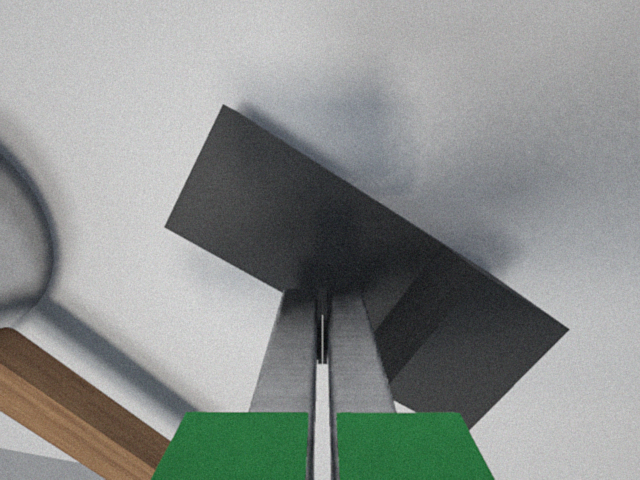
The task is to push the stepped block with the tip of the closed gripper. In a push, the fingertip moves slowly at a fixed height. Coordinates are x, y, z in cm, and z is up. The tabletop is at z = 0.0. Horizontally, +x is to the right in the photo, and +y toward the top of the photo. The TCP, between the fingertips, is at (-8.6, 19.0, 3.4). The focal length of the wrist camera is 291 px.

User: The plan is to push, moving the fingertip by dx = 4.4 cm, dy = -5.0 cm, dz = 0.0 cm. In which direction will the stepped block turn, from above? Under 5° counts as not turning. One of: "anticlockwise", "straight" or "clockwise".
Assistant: anticlockwise

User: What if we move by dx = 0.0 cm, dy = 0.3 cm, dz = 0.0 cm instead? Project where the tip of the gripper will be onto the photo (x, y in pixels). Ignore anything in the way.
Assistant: (322, 300)

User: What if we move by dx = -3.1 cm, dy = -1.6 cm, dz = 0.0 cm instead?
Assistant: (246, 342)

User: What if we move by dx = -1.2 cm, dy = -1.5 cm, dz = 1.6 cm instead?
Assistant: (287, 366)

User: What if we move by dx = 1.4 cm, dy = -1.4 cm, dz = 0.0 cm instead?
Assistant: (356, 337)

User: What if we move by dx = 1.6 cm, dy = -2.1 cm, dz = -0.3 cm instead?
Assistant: (358, 347)

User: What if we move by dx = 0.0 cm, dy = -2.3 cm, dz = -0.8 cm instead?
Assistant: (322, 345)

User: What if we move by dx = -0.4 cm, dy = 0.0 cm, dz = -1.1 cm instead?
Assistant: (312, 294)
